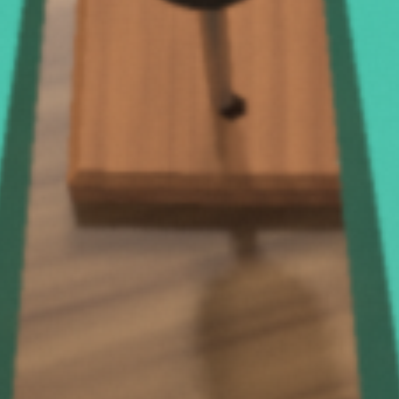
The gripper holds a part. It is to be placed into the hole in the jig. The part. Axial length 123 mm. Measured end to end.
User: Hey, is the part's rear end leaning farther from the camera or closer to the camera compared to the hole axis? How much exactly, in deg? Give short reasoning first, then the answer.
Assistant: If it were straight, the part would be seen about 19° from end-on
It's seen about 21° from end-on
Its rear end leans 21 - 19 = 2° farther from the camera, so its lower end points closer to the camera
=> 2° farther

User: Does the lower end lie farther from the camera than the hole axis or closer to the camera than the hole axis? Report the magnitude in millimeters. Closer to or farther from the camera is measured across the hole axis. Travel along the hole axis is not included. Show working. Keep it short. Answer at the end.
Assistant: Lower end at (221, 98), hole at (232, 106)
Gap along the axis ≈ 0.2 mm
Pushed straight in, it lands at (221, 99)
Its miss has a component of 7.3 px farther from the camera
Scale that way ≈ 6.5 px/mm
Offset = 7.3 / 6.5 = 1.1 mm
=> 1.1 mm farther

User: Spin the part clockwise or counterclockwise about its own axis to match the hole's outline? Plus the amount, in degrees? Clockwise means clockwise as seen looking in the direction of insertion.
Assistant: Hard to tell from this view: probably between 6° clockwise and 27° counterclockwise. I'd look again from closer, or from another side.

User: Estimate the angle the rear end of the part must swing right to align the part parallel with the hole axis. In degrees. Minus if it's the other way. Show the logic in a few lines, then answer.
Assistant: Lower end at (221, 98)
30 mm back along its center line: (213, 16)
If it were straight, that would be at (225, 20)
The difference has a component of 12.6 px left
At about 7.87 px/mm, that's 12.6 / 7.87 = 1.6 mm
Its rear end leans asin(1.6 / 30) = 3° that way, so its lower end points right
=> 3
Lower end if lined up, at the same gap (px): (232, 106)
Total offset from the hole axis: 2.0 mm
